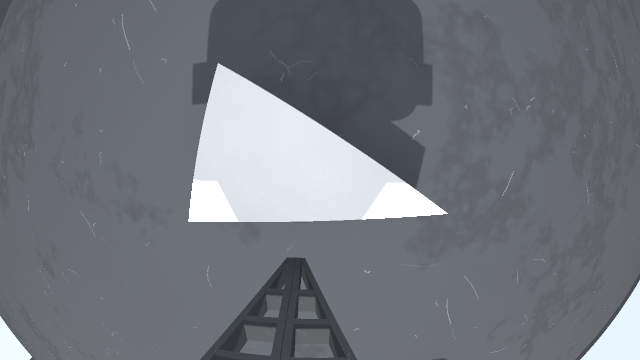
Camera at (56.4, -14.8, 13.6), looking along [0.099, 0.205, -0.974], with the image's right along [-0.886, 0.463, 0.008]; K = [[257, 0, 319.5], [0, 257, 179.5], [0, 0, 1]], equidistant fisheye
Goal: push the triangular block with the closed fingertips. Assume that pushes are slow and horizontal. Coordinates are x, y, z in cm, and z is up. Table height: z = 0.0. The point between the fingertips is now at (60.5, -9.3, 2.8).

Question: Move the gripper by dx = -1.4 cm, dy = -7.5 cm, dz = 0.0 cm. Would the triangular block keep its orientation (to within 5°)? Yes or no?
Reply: No

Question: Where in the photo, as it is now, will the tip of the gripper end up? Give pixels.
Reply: (239, 110)

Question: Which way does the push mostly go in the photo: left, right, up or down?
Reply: up

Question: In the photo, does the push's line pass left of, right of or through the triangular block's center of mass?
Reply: Left of it
